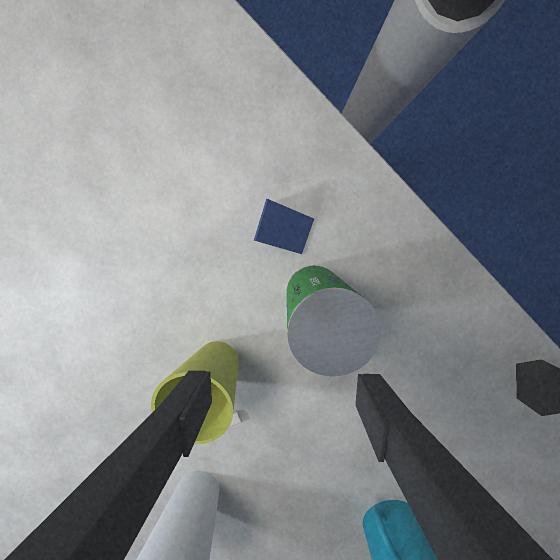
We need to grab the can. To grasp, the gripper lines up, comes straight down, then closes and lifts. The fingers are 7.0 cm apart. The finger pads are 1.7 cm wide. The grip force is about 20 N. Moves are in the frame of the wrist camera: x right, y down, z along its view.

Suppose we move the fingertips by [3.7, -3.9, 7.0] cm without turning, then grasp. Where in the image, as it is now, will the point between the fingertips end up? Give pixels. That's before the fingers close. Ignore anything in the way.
[329, 296]

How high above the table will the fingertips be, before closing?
9.9 cm

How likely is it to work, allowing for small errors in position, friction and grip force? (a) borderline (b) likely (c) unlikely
a
